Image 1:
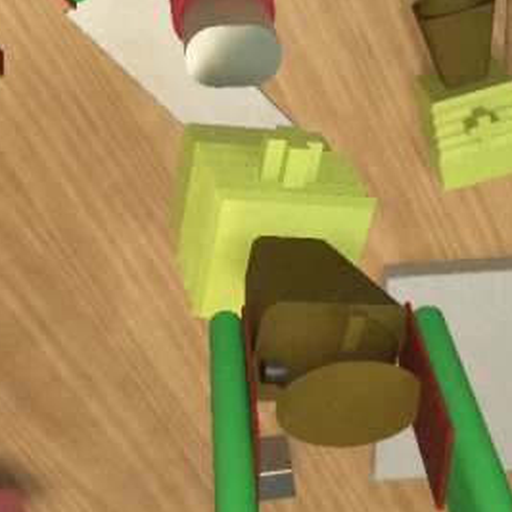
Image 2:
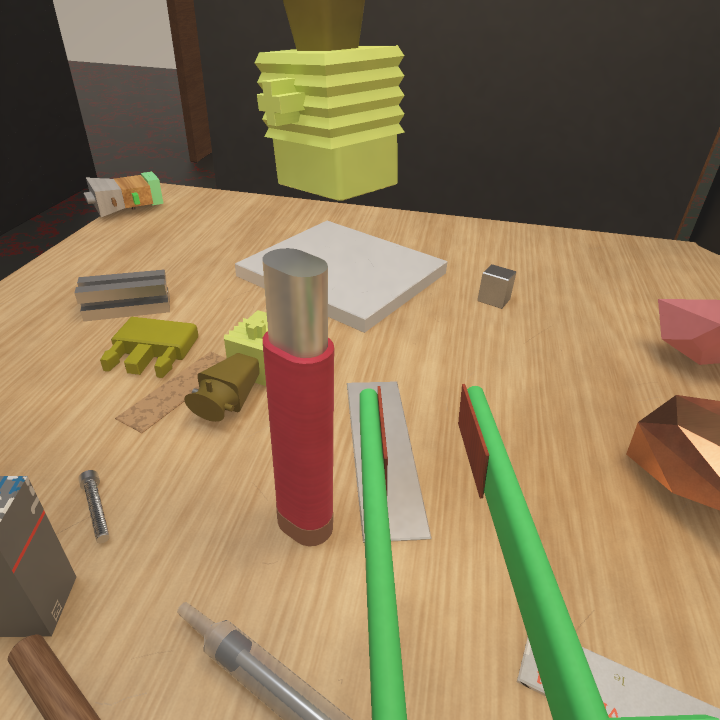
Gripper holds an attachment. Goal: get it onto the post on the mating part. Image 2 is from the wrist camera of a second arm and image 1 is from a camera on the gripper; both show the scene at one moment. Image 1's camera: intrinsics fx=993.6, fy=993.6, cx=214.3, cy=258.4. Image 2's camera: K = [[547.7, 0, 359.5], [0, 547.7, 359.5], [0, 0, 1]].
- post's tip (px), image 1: (233, 57)
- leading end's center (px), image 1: (245, 177)
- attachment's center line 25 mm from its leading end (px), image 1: (274, 240)
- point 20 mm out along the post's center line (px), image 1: (243, 93)
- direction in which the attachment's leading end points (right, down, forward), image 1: [-0.18, -0.52, 0.83]
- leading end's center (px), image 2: (336, 183)
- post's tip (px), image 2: (294, 262)
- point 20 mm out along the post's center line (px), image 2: (292, 191)
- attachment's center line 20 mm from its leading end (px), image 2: (331, 106)
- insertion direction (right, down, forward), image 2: [-0.04, 0.80, 0.60]
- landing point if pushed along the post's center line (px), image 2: (336, 239)
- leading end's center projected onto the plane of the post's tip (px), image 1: (237, 141)

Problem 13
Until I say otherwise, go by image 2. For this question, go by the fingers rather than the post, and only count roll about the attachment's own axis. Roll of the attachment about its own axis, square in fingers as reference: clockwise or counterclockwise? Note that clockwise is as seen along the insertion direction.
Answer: clockwise

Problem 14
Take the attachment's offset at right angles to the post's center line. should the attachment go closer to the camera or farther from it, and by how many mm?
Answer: closer to the camera, 15 mm

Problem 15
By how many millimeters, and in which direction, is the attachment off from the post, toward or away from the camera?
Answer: 15 mm away from the camera

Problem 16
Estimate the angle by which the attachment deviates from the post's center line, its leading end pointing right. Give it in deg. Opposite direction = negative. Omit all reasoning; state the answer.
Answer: 5

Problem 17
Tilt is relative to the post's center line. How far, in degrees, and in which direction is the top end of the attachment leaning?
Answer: 5° to the left

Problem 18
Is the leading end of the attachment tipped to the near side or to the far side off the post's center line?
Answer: near side

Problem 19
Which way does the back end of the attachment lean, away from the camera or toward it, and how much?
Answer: Away from the camera, 5 degrees.

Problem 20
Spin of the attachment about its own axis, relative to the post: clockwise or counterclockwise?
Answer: clockwise
